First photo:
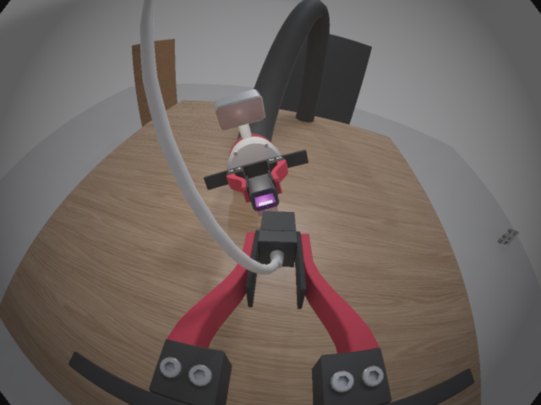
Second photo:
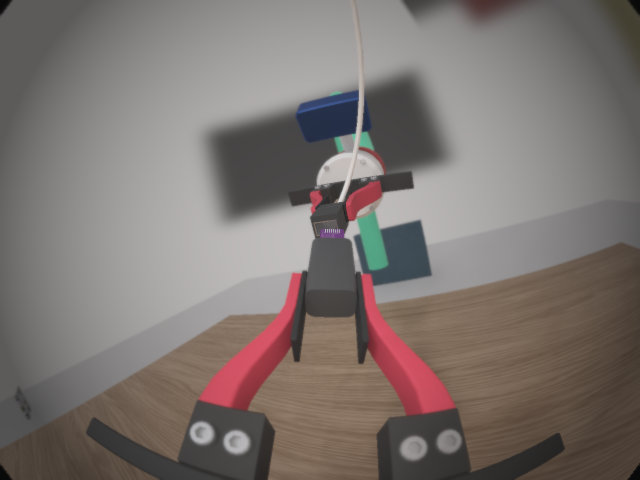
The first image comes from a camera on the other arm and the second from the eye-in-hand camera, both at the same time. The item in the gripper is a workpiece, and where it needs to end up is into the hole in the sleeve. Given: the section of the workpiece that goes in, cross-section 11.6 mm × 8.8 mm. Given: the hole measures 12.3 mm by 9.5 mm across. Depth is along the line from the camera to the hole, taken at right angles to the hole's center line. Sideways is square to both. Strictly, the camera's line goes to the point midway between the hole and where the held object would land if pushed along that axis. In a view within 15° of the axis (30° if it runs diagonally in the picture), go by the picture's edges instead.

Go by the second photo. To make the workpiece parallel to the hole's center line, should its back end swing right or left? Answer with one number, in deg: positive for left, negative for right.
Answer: +12
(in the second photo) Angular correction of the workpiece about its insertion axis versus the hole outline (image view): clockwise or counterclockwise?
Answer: counterclockwise
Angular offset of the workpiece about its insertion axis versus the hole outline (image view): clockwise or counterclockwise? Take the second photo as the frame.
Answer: clockwise
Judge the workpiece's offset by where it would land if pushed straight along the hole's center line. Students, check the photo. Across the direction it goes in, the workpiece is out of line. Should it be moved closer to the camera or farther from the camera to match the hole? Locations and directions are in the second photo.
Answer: Farther
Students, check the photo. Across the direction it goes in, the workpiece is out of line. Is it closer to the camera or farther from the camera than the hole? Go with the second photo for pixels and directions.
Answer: Closer
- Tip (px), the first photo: (267, 209)
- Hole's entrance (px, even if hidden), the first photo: (278, 223)
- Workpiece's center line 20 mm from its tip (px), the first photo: (264, 197)
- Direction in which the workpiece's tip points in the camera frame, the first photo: [0.13, 0.38, -0.92]
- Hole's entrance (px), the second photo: (326, 228)
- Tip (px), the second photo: (332, 234)
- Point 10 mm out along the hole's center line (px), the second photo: (321, 235)
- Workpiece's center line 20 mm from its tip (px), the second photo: (331, 256)
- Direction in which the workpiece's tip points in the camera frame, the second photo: [0.05, -0.50, 0.86]
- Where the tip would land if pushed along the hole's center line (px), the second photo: (337, 225)
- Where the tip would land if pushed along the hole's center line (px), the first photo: (265, 222)
